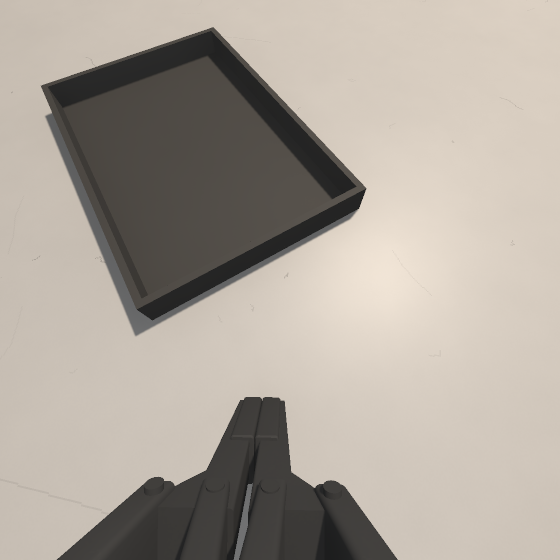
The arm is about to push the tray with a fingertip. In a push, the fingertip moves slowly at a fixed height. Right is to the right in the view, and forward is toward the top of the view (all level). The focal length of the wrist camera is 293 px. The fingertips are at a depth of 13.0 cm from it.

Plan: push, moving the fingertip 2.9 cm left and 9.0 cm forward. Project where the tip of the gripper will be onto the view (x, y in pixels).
(215, 241)

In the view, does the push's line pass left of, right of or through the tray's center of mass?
Through it

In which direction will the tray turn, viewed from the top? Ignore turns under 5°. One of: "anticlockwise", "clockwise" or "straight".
straight
